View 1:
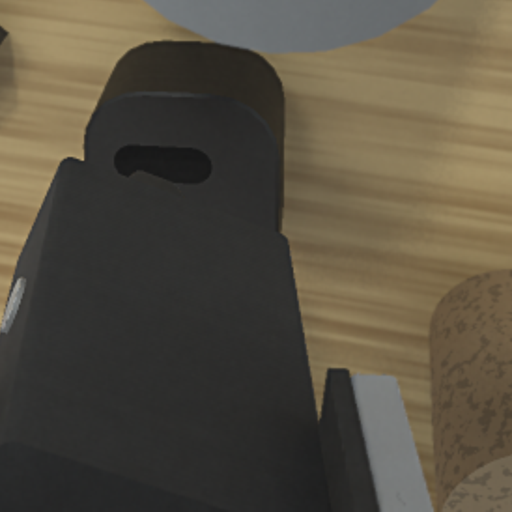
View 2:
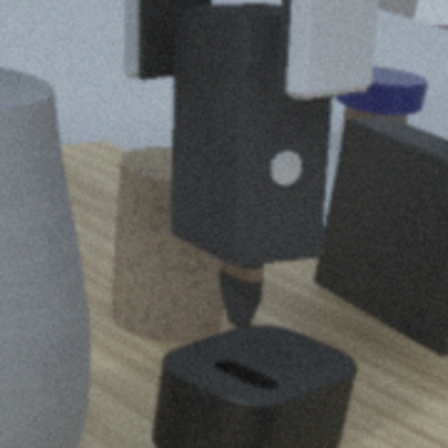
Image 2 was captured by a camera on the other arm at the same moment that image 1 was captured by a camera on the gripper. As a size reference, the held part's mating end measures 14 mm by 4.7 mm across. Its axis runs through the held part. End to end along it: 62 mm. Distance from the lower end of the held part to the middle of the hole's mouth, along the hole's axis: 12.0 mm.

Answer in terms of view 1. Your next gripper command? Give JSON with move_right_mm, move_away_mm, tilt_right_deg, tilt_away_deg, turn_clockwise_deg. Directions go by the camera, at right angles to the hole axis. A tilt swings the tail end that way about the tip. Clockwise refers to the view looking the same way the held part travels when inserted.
{"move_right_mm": 0.4, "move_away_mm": 4.5, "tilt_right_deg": -8, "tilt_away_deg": 3, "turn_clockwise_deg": -25}

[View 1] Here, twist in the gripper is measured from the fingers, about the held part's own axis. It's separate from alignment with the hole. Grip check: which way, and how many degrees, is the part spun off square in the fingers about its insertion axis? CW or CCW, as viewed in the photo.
CW 20°

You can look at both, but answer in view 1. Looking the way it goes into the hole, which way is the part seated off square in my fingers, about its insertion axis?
Clockwise
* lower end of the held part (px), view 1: [154, 182]
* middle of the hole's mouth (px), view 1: [162, 164]
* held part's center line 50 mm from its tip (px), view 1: [141, 458]
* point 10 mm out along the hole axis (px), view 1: [151, 199]
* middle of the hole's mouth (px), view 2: [246, 374]
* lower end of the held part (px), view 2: [238, 325]
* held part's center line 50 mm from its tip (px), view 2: [250, 74]
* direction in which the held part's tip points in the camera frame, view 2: [0.02, 0.92, 0.40]
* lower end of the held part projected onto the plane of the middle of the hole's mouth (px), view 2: [229, 377]
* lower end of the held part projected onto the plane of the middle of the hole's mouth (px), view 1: [167, 141]
